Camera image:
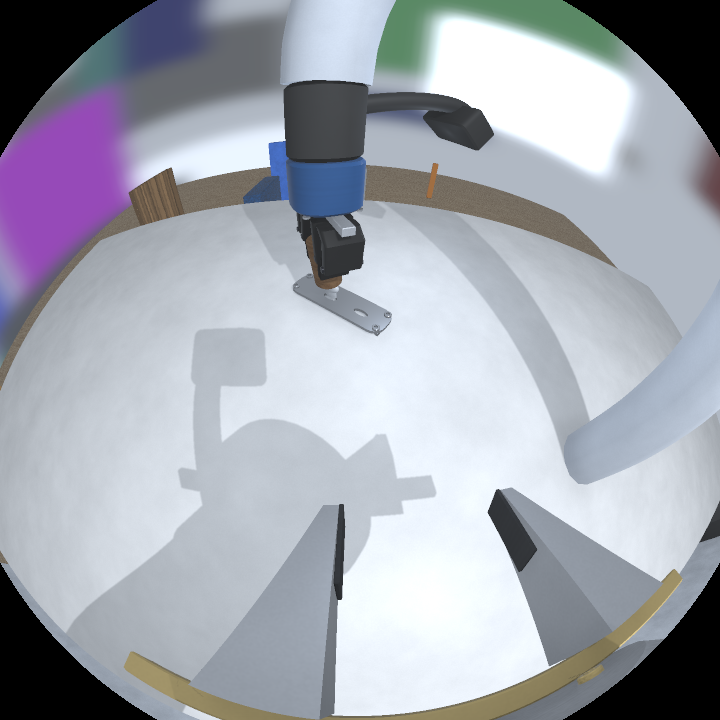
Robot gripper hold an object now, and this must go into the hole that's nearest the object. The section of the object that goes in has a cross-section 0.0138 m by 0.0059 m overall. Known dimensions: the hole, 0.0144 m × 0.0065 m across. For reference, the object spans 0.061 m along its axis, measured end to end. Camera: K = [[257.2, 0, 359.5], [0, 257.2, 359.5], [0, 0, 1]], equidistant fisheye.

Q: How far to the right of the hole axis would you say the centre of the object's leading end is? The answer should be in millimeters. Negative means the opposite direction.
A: 1
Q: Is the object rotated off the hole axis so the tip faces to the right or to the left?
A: right
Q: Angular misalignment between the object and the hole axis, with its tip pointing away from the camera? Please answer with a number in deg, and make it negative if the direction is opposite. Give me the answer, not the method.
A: 4
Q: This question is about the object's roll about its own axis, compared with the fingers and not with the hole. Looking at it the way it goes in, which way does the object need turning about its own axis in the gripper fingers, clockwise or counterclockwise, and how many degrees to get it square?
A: 24° clockwise
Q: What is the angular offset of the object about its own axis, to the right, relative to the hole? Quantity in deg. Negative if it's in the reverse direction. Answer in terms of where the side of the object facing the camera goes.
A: -7
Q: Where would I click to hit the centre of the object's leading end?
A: (331,294)
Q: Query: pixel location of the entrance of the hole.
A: (330,296)
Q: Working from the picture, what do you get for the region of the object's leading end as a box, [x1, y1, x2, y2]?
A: [326, 291, 336, 298]
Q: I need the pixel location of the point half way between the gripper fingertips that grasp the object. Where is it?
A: (326,264)
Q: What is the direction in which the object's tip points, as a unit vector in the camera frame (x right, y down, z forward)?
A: [0.04, 0.50, 0.87]
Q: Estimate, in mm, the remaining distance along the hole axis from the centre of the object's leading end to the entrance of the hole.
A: 4 mm
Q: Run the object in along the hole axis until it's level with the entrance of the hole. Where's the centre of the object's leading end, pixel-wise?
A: (331,298)
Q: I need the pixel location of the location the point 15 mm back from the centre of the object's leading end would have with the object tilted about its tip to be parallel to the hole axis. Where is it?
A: (331,281)
